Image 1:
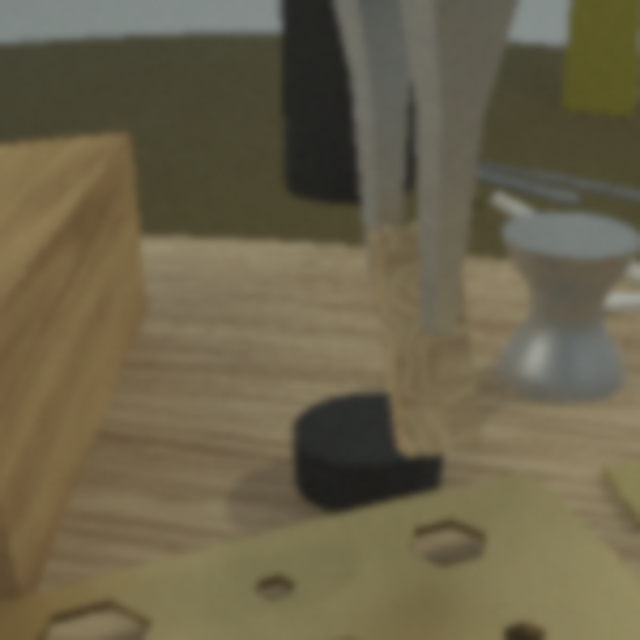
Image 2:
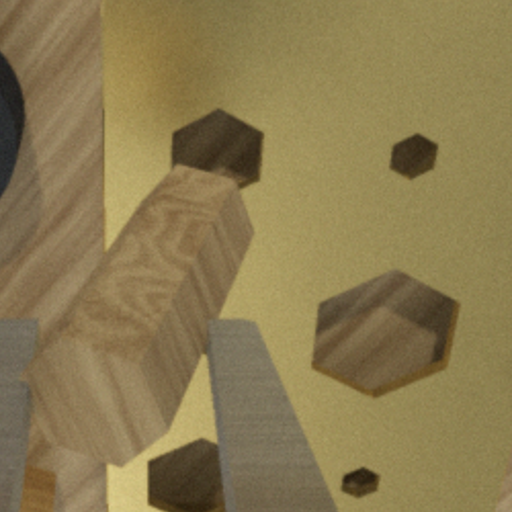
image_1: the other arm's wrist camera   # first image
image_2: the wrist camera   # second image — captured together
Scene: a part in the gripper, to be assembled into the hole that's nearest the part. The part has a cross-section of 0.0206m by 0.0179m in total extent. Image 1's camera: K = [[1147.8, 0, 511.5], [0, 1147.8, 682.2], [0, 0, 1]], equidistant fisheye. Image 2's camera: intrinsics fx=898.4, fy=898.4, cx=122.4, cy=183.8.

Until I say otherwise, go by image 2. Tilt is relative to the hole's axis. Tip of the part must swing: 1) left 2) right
1
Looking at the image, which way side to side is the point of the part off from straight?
Right
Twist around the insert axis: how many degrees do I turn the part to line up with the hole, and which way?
23°, clockwise
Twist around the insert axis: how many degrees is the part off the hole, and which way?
23°, counterclockwise
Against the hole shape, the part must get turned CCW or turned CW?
CW
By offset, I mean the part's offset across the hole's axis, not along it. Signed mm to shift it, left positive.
-5.4 mm
